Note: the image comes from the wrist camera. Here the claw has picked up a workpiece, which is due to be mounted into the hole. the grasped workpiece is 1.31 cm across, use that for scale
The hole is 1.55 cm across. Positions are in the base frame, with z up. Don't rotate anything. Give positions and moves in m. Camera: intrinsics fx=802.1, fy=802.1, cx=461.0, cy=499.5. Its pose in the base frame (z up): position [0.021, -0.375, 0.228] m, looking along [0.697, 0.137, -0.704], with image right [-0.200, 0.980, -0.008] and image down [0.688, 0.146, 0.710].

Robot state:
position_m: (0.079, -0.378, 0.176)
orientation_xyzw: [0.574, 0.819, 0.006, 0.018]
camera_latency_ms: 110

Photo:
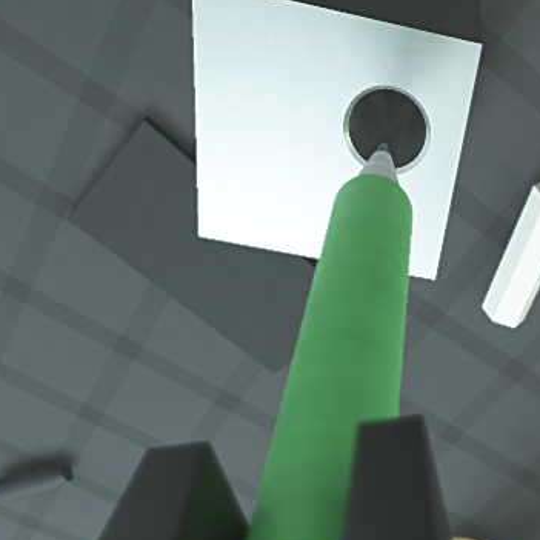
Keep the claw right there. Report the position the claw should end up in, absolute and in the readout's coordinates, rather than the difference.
(0.079, -0.378, 0.176)
